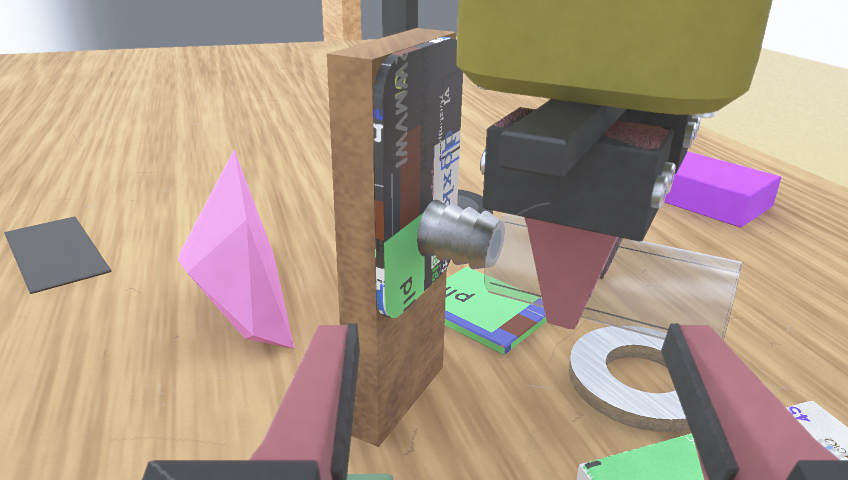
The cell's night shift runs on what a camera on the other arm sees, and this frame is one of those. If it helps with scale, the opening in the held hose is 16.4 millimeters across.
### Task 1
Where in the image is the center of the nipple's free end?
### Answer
(495, 244)
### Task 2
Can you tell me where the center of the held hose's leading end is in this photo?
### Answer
(499, 252)
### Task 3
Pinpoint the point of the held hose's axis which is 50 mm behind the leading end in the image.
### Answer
(709, 303)
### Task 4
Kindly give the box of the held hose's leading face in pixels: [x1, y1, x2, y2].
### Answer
[483, 212, 514, 292]
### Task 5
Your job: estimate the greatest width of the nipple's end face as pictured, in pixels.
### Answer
47 px
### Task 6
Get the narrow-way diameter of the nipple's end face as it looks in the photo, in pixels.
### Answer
15 px
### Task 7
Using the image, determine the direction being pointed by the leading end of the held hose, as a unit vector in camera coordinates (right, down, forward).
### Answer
[-0.89, -0.22, 0.41]
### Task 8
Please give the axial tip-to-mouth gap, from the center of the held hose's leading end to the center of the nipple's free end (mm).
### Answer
2.8 mm
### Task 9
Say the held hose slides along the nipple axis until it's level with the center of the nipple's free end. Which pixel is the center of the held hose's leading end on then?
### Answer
(489, 250)
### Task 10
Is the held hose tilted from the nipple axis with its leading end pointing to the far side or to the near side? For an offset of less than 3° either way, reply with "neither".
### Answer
neither
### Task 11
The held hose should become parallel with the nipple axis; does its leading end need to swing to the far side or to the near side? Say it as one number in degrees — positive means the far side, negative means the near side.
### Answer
0
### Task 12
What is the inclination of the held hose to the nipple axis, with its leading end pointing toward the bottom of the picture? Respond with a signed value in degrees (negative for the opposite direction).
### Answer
1
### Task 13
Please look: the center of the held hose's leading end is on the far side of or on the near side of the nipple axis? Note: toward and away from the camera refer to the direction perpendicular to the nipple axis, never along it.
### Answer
Near side
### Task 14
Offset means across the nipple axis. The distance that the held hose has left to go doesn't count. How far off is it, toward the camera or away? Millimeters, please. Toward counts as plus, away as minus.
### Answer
+3.9 mm
